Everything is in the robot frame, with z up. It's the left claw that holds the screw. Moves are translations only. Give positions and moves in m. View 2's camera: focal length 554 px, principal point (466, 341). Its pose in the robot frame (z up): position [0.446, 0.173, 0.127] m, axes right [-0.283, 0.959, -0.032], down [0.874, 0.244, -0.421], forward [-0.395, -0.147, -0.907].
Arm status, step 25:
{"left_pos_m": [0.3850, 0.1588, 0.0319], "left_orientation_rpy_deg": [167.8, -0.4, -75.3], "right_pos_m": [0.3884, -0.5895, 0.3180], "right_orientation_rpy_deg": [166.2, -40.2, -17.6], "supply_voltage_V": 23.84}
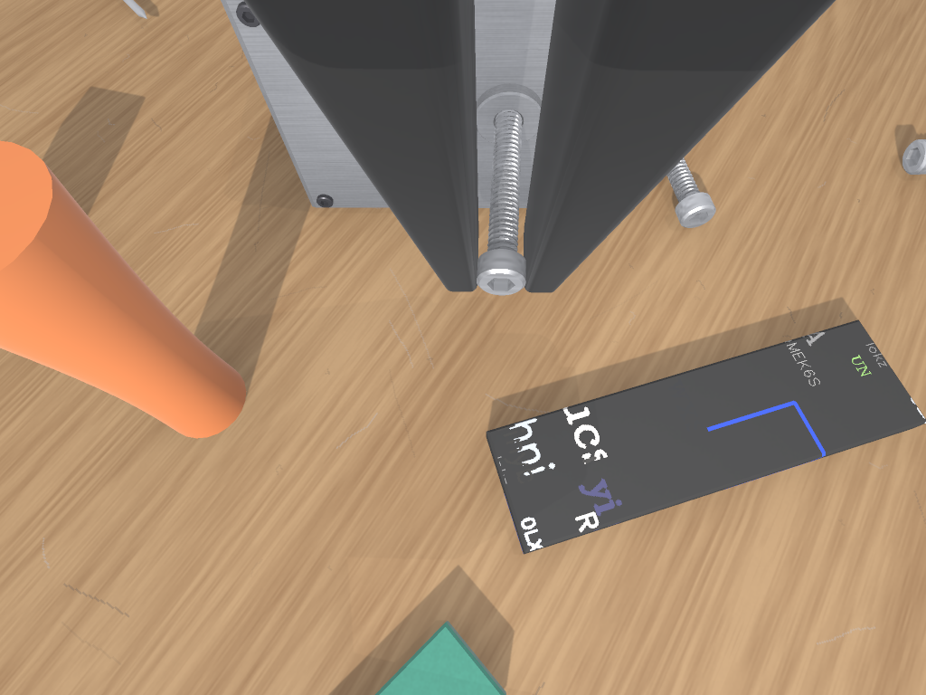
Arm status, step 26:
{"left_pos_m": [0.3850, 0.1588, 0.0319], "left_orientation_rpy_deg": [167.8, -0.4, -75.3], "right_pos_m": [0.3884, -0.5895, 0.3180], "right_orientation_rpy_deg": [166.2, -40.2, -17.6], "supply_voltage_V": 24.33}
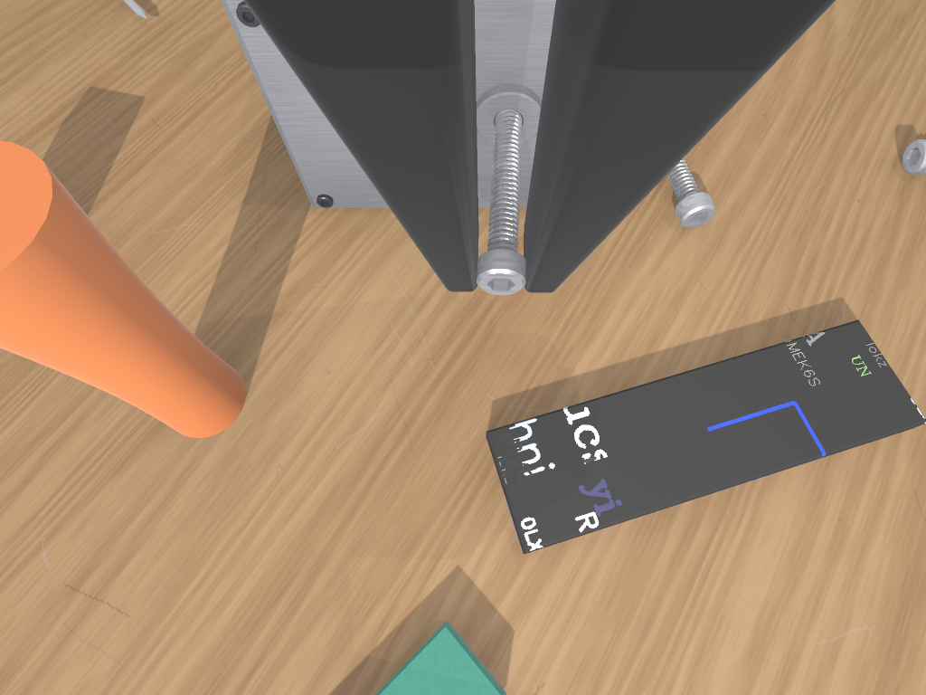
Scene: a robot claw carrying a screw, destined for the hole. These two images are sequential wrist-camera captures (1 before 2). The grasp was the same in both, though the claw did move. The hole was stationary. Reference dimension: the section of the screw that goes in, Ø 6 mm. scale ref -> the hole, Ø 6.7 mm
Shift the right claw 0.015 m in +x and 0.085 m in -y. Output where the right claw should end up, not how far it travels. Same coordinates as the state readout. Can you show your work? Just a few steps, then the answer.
Now at [0.3884, -0.5895, 0.3180]
Move by [0.0150, -0.0850, 0.0000]
x: 0.3884 + 0.0150 = 0.4034
y: -0.5895 - 0.0850 = -0.6745
z: 0.3180 + 0.0000 = 0.3180
Answer: [0.4034, -0.6745, 0.3180]
